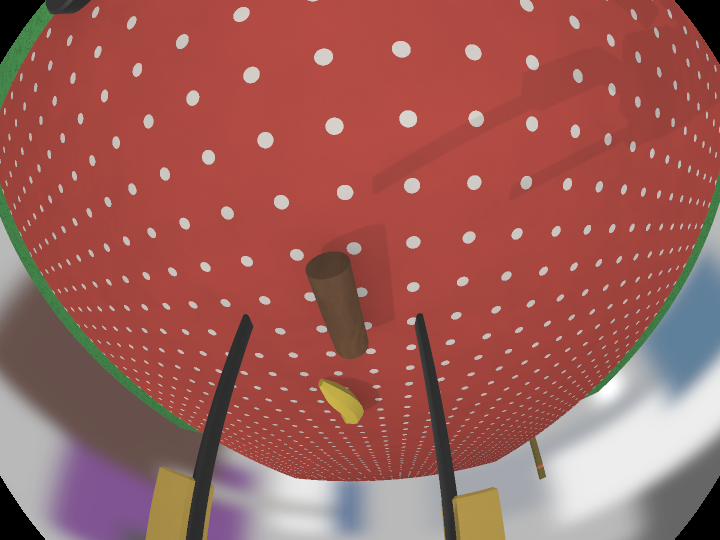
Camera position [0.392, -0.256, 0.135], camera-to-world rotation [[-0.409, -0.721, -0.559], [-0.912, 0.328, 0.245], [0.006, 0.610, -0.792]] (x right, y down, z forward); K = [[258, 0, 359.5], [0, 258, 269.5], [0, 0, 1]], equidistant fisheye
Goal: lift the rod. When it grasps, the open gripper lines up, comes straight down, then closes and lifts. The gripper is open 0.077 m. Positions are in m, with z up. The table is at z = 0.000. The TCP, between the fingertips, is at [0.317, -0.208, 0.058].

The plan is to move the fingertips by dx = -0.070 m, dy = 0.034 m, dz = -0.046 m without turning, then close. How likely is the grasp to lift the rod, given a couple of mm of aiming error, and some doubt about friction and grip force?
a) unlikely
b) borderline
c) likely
c

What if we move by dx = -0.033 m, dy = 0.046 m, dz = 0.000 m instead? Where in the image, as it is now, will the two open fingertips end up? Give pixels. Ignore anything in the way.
[235, 368] and [354, 374]

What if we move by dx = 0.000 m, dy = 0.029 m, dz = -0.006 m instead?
[218, 323] and [357, 327]

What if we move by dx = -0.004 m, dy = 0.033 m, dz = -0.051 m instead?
[243, 278] and [354, 277]

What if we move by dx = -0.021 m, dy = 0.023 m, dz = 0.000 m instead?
[246, 351] and [384, 354]
